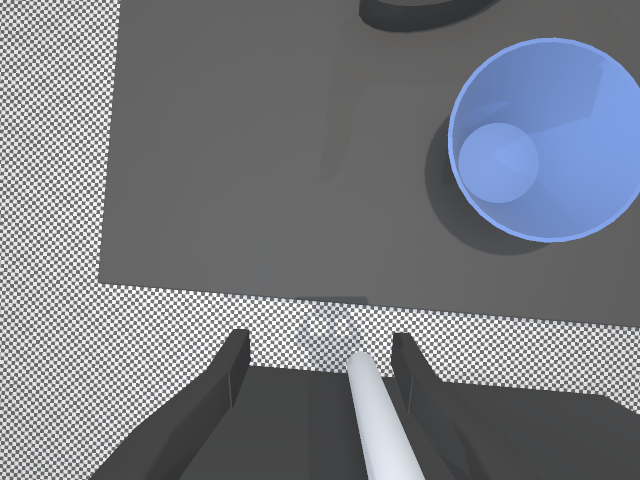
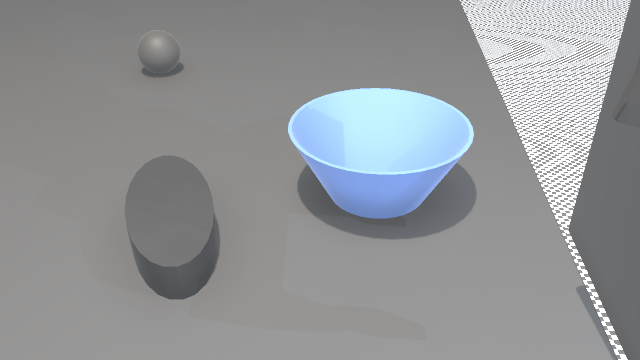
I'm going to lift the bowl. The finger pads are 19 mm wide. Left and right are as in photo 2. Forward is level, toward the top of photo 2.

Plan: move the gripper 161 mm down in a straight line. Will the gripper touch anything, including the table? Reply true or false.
true
